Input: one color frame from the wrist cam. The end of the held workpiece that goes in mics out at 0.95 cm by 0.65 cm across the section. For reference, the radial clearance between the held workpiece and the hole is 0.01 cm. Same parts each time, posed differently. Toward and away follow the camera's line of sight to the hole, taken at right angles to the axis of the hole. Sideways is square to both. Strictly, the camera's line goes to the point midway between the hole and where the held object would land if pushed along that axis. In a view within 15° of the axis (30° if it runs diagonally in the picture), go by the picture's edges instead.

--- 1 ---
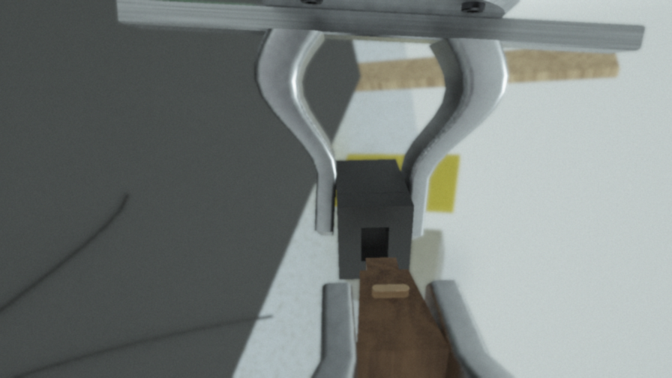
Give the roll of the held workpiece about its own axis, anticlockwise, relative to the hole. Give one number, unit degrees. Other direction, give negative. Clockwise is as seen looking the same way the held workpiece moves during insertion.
0
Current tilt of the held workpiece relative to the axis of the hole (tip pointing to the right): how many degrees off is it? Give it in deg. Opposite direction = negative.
0
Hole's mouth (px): [374, 244]
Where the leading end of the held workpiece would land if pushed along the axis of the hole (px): [374, 244]
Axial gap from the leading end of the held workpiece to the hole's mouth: 11.8 mm

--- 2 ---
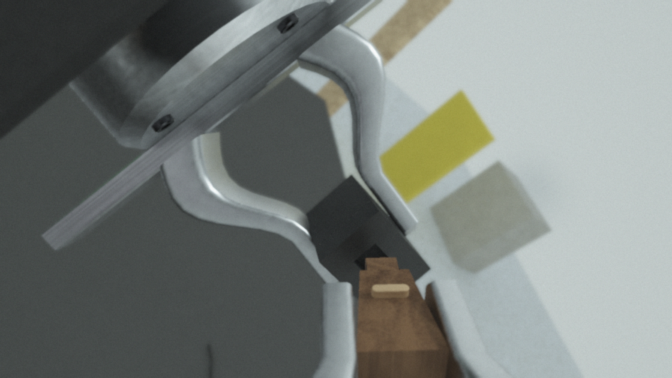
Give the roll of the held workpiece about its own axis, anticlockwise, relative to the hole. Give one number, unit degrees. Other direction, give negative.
-38
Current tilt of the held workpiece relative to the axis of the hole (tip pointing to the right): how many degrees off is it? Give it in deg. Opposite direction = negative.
12
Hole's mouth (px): [377, 265]
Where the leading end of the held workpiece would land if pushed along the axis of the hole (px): [372, 260]
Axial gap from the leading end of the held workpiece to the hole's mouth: 6.4 mm

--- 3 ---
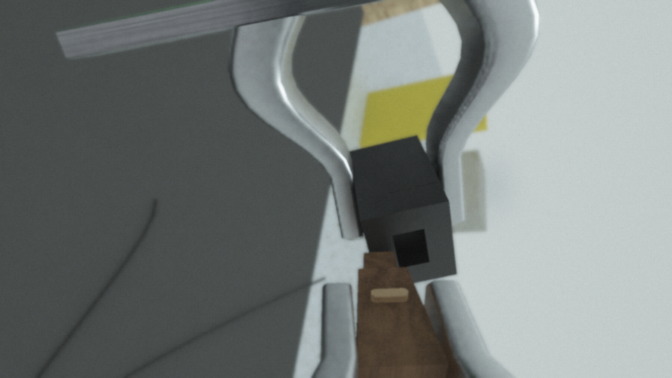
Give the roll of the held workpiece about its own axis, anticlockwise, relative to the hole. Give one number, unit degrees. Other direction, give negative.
-13
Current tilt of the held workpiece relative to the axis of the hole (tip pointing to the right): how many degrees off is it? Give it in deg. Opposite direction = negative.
1
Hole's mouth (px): [411, 249]
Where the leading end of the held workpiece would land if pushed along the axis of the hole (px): [377, 265]
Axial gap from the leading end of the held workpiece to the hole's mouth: 0.6 mm

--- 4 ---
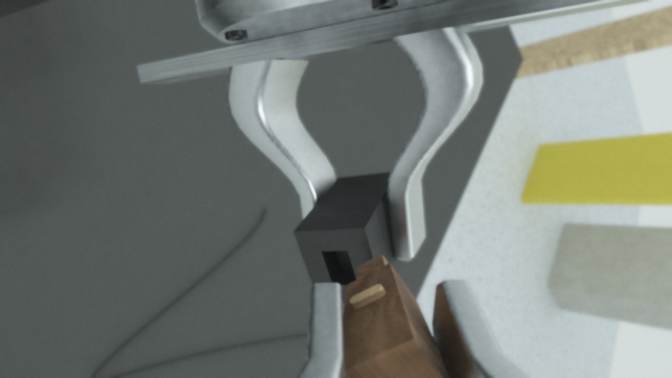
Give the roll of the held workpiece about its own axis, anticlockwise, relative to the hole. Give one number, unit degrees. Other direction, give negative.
16
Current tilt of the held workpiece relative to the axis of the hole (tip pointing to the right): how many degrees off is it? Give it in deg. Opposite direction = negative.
-20
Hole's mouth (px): [339, 268]
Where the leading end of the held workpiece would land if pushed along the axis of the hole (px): [382, 269]
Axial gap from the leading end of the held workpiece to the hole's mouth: 1.9 mm

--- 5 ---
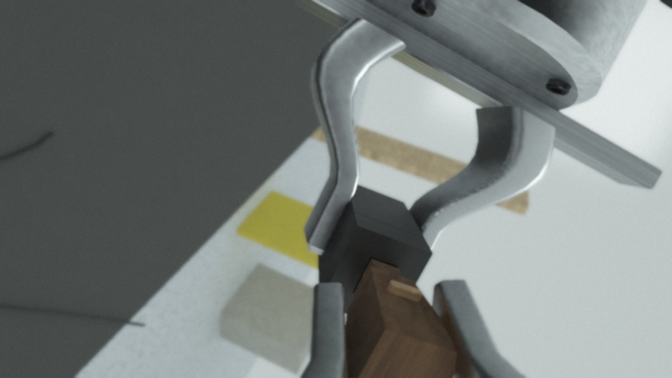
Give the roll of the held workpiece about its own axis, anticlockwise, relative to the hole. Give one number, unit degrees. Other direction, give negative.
0
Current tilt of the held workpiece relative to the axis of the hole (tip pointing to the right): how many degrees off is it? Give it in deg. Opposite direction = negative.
0
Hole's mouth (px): [375, 279]
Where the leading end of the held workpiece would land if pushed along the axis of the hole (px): [375, 279]
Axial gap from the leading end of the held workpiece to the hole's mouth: 0.2 mm

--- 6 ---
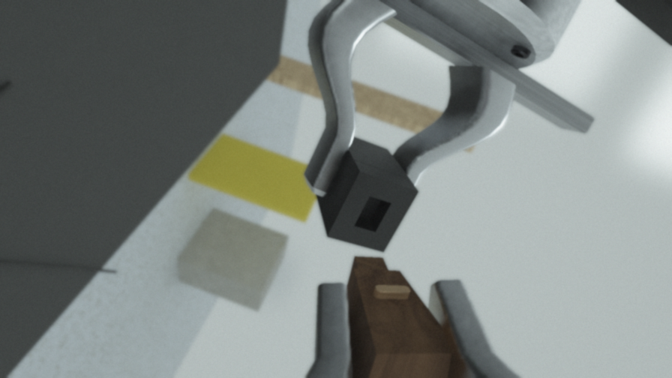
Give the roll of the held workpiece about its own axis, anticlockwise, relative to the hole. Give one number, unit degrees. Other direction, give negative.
13
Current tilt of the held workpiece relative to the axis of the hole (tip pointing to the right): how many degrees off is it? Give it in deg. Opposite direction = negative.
0
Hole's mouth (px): [372, 214]
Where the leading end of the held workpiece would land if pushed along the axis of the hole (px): [343, 217]
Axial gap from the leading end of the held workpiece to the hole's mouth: 22.8 mm

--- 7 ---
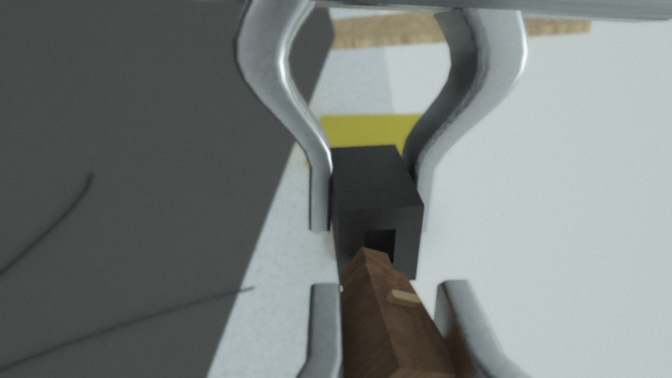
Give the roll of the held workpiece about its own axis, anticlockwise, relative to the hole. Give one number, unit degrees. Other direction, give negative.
-30
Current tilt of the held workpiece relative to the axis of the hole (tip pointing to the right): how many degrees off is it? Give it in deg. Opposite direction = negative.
-4
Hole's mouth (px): [379, 247]
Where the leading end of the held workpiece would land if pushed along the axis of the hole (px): [361, 255]
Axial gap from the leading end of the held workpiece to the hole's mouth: 2.5 mm

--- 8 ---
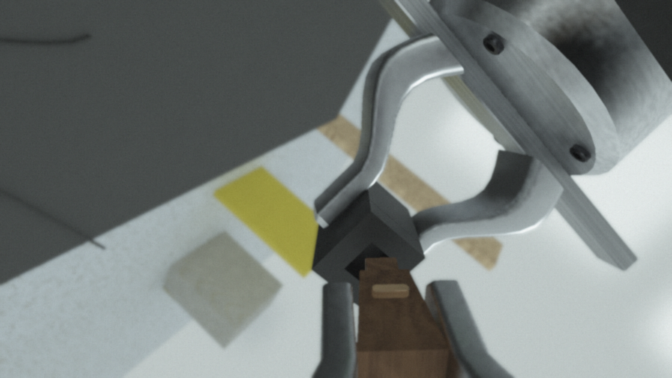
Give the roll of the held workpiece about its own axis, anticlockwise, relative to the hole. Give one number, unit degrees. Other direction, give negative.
43
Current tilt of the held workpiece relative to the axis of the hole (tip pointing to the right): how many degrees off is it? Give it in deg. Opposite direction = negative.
-2
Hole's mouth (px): [367, 264]
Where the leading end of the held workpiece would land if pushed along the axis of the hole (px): [377, 255]
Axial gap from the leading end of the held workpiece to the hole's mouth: 8.6 mm
